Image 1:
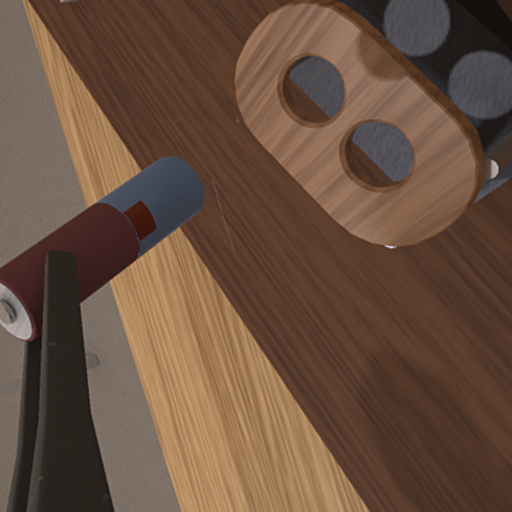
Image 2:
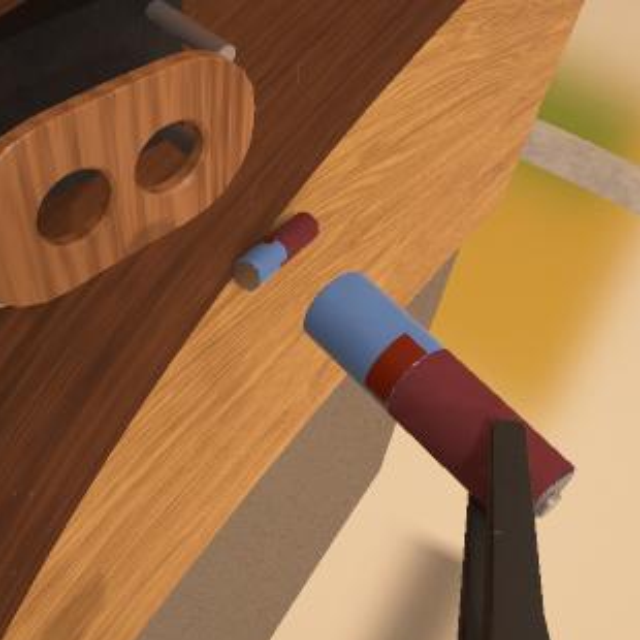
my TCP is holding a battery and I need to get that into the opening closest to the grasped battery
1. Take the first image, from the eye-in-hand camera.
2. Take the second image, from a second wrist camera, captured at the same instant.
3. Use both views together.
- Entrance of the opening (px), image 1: [310, 91]
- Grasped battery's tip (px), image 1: [178, 186]
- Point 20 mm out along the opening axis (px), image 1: [262, 122]
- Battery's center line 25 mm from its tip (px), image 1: [100, 243]
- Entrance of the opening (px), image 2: [172, 160]
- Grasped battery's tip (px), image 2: [334, 302]
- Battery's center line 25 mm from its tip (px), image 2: [434, 396]
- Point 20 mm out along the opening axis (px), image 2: [230, 209]
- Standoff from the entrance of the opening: 51 mm
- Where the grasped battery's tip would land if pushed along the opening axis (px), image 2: [166, 159]
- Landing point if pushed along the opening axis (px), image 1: [312, 98]
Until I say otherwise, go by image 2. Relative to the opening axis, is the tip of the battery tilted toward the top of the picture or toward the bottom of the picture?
Up
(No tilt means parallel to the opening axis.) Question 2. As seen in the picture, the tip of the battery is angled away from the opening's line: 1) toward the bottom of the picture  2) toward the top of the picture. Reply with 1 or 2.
2
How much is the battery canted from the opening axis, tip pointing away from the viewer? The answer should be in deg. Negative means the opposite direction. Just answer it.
1.0
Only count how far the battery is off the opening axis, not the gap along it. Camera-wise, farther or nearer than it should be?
Nearer
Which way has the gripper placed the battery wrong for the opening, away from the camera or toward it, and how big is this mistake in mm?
Toward the camera, 2 mm.
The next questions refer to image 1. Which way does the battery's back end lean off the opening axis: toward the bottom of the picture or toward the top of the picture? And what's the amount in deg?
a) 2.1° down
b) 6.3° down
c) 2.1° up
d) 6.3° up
a
